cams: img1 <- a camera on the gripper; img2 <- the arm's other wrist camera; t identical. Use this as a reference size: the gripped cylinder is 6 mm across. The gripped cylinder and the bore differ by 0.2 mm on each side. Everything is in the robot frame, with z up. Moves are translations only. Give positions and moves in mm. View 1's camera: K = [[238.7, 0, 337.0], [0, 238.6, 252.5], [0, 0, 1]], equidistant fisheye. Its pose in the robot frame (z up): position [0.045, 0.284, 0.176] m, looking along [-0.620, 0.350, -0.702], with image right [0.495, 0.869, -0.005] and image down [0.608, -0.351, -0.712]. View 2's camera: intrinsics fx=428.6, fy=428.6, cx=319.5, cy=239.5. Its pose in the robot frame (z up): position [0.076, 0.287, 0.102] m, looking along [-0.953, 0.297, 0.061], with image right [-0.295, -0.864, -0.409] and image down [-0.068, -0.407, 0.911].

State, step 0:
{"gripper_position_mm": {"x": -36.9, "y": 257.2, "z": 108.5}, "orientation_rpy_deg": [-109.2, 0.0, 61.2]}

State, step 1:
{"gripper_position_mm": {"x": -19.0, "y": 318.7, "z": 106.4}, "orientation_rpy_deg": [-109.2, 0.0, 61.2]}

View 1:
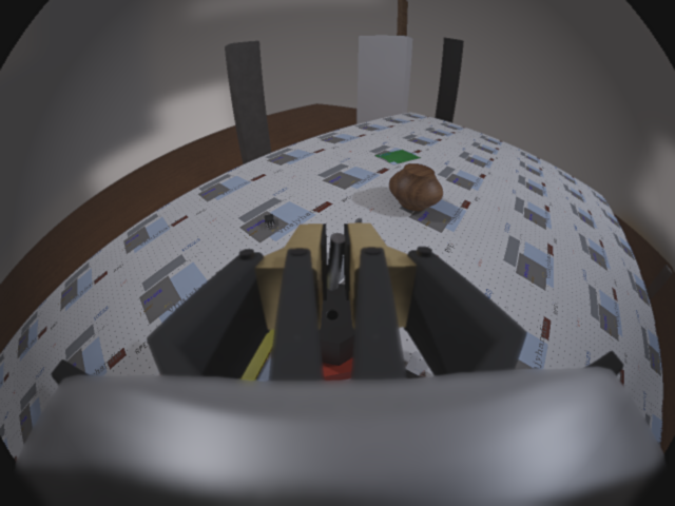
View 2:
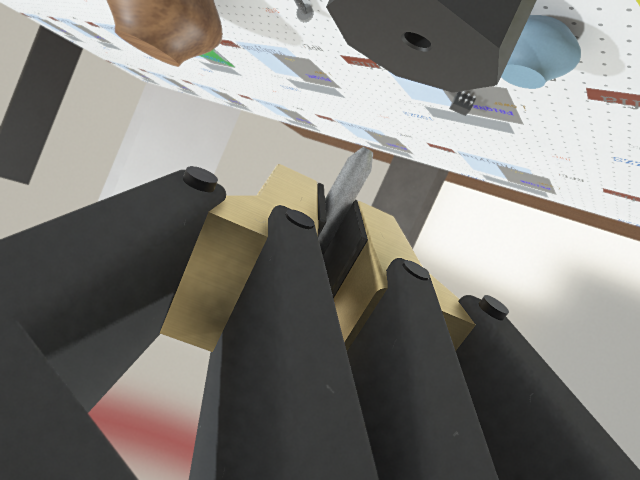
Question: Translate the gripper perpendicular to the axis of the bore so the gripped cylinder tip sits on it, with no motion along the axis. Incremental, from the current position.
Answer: {"x": -1.5, "y": 0.4, "z": 0.0}

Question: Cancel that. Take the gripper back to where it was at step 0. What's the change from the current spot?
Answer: {"x": -17.9, "y": -61.5, "z": 2.1}
